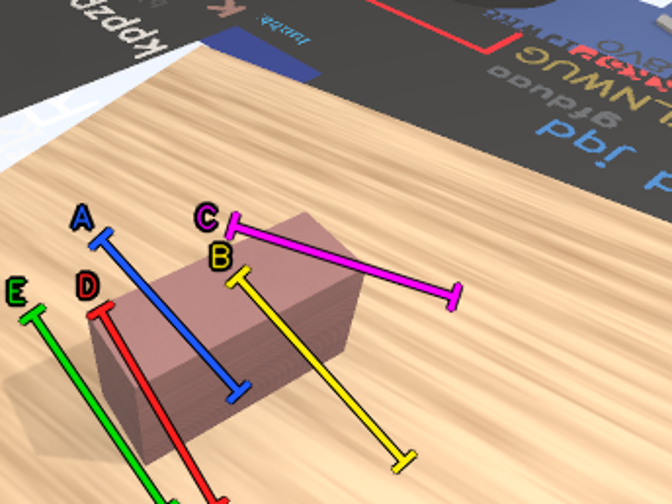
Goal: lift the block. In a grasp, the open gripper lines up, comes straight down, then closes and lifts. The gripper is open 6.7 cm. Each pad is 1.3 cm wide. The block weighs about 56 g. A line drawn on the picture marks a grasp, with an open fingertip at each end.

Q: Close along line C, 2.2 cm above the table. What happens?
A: It slips out as the fingers close.
